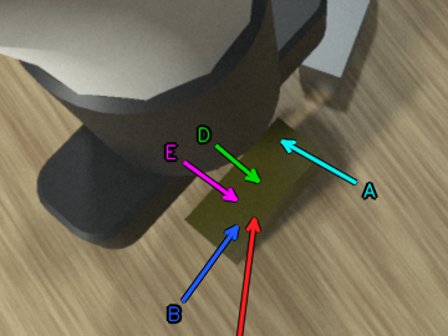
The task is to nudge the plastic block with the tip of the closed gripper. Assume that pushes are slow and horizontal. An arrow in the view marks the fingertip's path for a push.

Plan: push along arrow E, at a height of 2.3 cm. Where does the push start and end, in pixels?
From (185, 162) to (235, 199)

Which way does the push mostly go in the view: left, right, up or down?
right

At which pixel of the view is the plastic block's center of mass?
(257, 193)

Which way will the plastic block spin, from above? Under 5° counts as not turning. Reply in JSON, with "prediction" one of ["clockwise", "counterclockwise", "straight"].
{"prediction": "counterclockwise"}
